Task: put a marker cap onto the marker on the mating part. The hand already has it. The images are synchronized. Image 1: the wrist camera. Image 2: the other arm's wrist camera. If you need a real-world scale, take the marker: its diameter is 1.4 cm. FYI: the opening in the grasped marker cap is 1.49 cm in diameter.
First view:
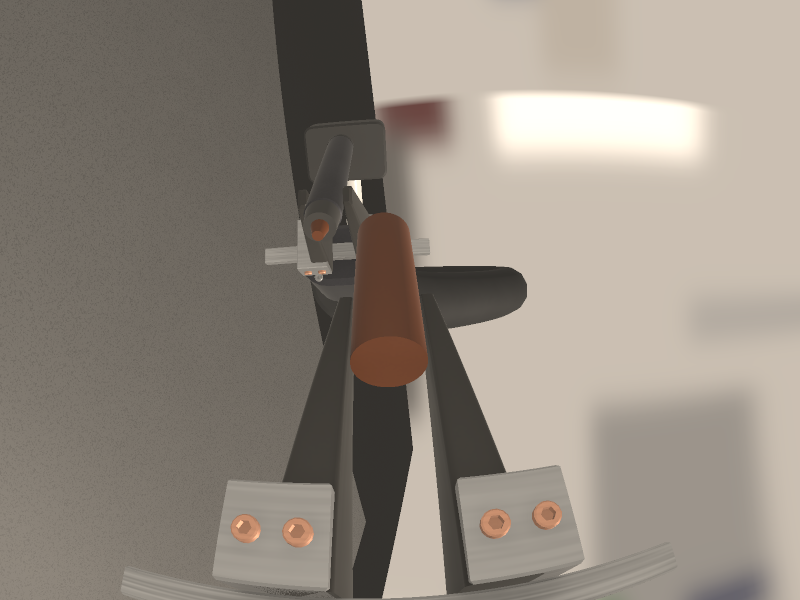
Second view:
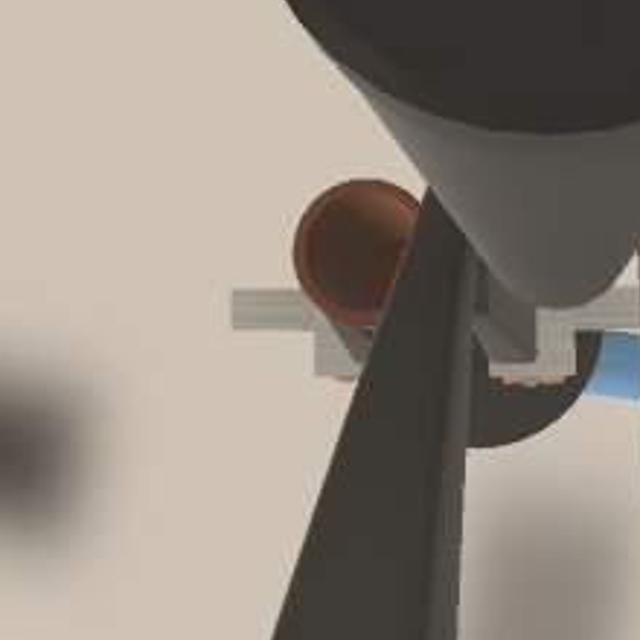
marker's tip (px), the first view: (317, 235)
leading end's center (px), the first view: (383, 235)
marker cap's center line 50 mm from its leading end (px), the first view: (388, 340)
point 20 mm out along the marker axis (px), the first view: (310, 268)
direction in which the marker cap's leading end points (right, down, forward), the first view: [-0.04, -0.65, 0.76]
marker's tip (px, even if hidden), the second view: (558, 251)
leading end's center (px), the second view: (364, 251)
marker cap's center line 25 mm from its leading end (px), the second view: (394, 268)
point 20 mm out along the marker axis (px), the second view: (558, 265)
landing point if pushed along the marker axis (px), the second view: (360, 249)
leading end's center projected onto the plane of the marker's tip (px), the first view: (383, 231)
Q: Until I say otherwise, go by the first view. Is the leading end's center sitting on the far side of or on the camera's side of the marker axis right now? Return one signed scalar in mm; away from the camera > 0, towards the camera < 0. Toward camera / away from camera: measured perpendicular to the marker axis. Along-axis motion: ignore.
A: -4.4
